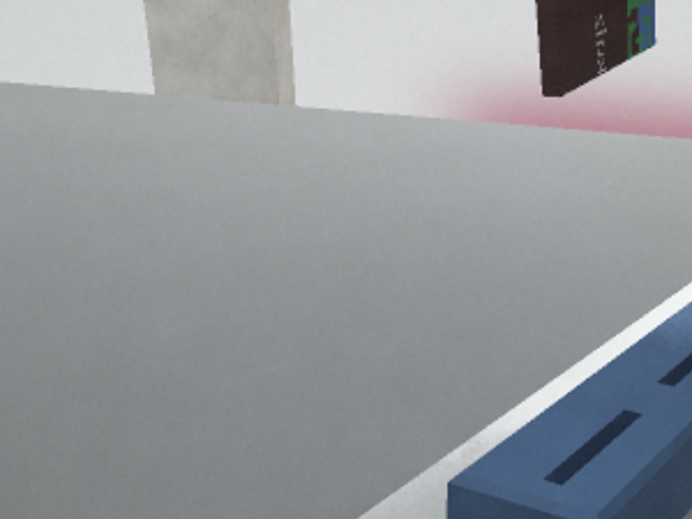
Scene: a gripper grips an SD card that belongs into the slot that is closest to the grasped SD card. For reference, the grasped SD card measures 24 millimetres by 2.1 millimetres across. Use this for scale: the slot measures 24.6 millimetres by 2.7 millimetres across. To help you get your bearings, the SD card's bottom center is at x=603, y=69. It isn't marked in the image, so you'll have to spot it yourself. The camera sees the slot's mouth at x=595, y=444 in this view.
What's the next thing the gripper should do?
Tilt the SD card's back end 7.1° right and 4.5° to the far side, pivoting on its bottom. Shift the SD card 2.8 mm right. Then slide it straight in.
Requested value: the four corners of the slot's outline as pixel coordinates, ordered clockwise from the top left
x=542, y=479, x=624, y=409, x=642, y=414, x=562, y=485
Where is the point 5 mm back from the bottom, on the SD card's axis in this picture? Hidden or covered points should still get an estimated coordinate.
x=601, y=17
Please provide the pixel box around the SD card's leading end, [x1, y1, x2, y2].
[542, 45, 655, 98]
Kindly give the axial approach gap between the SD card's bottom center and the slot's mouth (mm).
44.0
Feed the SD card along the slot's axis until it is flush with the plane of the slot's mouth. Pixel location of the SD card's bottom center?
x=574, y=444
